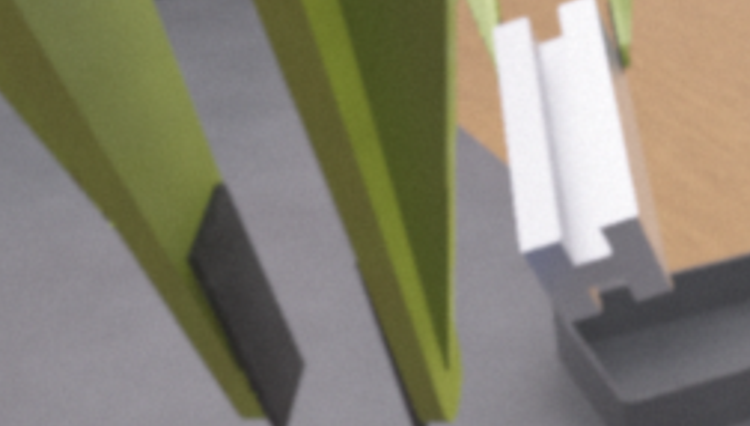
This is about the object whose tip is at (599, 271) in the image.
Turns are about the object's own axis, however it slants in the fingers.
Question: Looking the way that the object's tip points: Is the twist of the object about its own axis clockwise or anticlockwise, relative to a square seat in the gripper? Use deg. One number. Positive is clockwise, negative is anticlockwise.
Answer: +12
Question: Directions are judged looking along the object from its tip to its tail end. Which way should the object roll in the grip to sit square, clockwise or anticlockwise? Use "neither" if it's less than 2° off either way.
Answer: Clockwise
